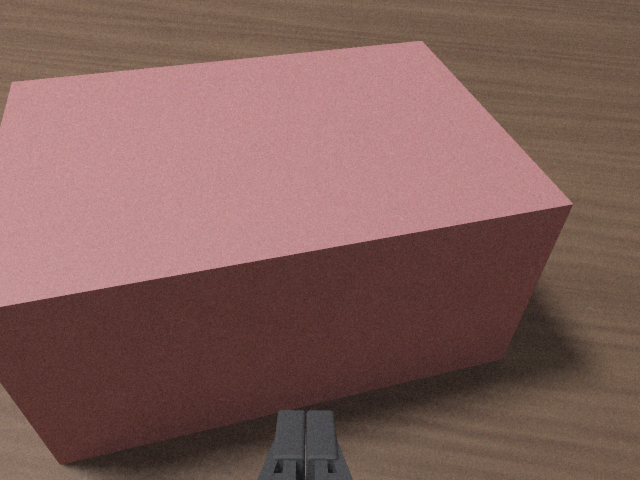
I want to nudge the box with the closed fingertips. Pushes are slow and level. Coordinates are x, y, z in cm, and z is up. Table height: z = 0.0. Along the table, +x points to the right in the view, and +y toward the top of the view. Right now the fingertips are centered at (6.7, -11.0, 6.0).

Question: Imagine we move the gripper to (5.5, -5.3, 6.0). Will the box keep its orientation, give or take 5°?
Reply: Yes

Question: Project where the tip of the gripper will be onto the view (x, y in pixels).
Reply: (272, 257)

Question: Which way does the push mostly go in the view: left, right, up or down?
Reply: up

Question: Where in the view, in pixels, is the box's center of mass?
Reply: (264, 224)
